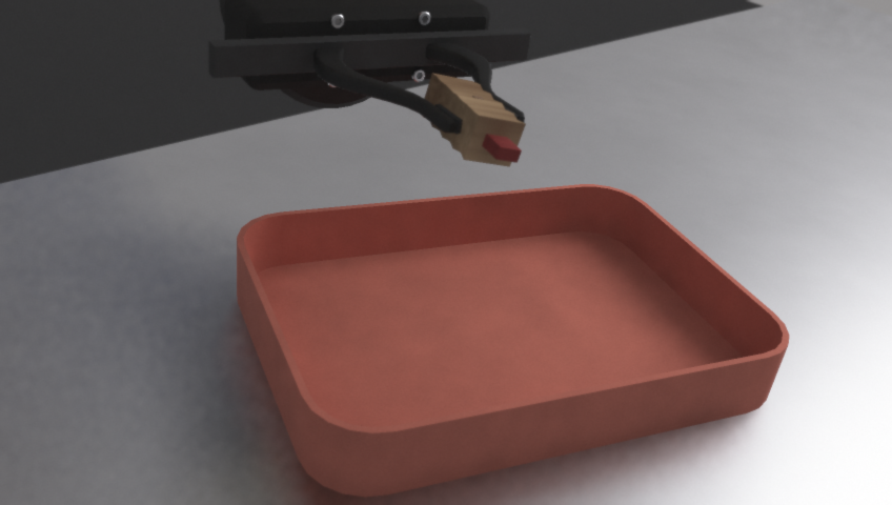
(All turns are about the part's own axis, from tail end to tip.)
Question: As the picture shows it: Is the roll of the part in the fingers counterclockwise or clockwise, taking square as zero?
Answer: Clockwise

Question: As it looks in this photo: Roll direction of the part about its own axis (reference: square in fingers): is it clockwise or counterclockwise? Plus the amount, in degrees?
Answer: 12 deg clockwise

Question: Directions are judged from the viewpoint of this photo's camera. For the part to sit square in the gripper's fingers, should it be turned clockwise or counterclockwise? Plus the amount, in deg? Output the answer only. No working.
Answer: 12 deg counterclockwise

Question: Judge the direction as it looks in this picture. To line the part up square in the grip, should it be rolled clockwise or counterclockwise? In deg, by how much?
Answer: 12 deg counterclockwise
